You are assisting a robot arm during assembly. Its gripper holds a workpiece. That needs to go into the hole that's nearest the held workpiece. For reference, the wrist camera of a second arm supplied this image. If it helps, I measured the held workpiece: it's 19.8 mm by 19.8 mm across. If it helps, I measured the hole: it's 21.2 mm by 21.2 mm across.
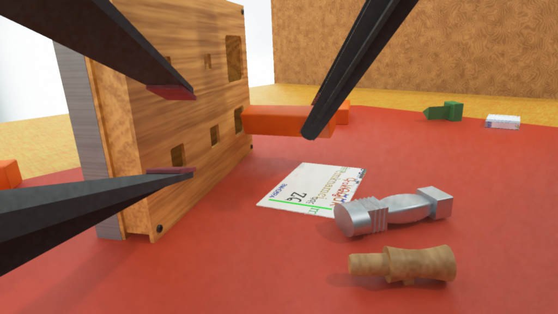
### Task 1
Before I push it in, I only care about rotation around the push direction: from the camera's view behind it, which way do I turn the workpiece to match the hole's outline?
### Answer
Clockwise
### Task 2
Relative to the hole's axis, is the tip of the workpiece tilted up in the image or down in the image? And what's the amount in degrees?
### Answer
Up, 1°
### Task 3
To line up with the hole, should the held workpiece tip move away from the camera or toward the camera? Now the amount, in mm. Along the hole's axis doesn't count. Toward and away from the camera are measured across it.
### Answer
Can't tell exactly from this view: probably between 11.0 mm toward and 0.0 mm. A closer look or another angle would help.
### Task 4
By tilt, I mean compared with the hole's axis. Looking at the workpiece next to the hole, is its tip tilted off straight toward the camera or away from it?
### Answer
Its tip is tilted off away from the camera.
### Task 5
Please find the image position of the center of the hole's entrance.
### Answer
[239, 120]
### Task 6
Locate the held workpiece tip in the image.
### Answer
[247, 119]
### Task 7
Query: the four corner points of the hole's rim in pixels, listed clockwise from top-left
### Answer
[234, 111], [243, 106], [244, 130], [236, 136]
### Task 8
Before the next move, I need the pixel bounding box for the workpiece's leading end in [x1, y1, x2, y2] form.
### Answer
[240, 105, 253, 133]
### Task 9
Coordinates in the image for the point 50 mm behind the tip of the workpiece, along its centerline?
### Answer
[301, 121]
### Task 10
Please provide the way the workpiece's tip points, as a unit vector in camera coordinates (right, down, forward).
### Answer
[-0.92, -0.07, 0.39]
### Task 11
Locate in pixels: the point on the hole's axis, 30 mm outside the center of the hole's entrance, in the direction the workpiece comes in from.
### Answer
[273, 121]
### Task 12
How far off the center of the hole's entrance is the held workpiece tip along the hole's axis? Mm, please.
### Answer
4.6 mm
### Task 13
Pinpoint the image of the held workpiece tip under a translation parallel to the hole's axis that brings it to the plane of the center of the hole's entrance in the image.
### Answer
[242, 119]
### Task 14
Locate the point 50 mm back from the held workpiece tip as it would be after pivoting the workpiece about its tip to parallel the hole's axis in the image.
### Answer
[303, 120]
